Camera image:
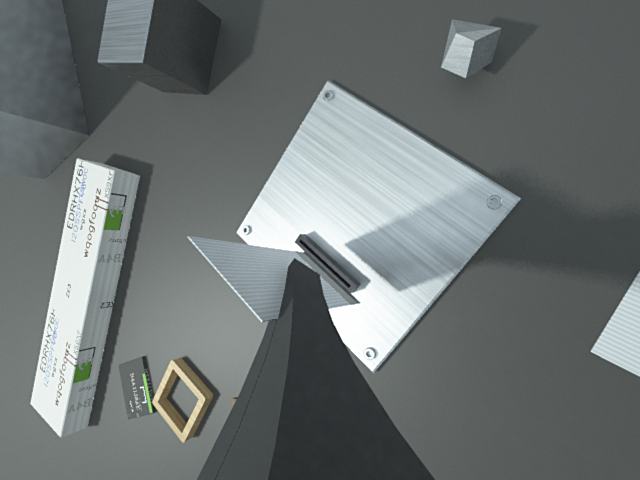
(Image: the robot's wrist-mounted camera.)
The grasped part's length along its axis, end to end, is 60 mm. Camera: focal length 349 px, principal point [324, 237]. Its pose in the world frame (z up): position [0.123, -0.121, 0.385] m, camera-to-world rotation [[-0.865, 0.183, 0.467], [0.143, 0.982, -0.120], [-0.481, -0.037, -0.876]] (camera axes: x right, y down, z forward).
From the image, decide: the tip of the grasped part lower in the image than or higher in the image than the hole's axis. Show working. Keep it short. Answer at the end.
Leading end at [332, 277], hole at [323, 262]
Gap along the axis ≈ 6.6 mm
Pushed straight in, it lands at [340, 275]
Its miss has a component of 14.9 px down in the image
Scale that way ≈ 2.53 px/mm
Offset = 14.9 / 2.53 = 5.9 mm
Final answer: lower
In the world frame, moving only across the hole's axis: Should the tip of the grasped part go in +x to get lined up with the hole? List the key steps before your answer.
Move down in the image ≈ -5.9 mm, along [0.06, 1.00, 0.00]
Move away from the camera ≈ 7.1 mm, along [1.00, -0.06, 0.00]
x: -5.9 × 0.06 + 7.1 × 1.0 = 6.7 mm
Final answer: yes
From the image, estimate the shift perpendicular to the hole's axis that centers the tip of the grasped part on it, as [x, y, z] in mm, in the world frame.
[6.7, -6.3, 0.0]
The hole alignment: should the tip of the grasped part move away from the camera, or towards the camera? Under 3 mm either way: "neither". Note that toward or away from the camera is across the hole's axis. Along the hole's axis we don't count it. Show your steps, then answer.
Leading end at [332, 277], hole at [323, 262]
Gap along the axis ≈ 6.6 mm
Pushed straight in, it lands at [340, 275]
Its miss has a component of 15.8 px towards the camera
Scale that way ≈ 2.24 px/mm
Offset = 15.8 / 2.24 = 7.1 mm
Final answer: away
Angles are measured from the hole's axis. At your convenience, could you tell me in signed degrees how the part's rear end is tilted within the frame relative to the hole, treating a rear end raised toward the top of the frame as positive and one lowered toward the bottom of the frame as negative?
+3°
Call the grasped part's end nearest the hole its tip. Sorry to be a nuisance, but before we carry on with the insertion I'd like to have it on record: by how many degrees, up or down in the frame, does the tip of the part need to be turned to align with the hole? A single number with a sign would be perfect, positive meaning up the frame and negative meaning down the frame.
+3°
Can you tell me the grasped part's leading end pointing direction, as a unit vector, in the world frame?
[0.06, 0.06, -1.00]
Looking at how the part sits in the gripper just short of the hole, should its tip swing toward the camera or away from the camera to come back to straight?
Its tip should swing 3° toward the camera.
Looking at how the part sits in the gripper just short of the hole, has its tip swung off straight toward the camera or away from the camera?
Its tip has swung 3° away from the camera.
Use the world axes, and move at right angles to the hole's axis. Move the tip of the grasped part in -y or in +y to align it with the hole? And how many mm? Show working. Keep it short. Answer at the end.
Move down in the image ≈ -5.9 mm, along [0.06, 1.00, 0.00]
Move away from the camera ≈ 7.1 mm, along [1.00, -0.06, 0.00]
y: -5.9 × 1.0 + 7.1 × -0.06 = -6.3 mm
Final answer: 6.3 mm -y
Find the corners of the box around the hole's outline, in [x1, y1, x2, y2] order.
[299, 239, 349, 287]
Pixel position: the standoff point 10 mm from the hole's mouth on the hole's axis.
[310, 263]
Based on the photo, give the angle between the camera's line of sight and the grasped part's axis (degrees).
24
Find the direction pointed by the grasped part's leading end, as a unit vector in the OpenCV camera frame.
[0.43, 0.10, 0.90]
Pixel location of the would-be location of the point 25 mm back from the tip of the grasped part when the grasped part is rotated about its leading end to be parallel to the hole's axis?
[295, 281]
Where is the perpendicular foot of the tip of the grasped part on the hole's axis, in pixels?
[315, 262]
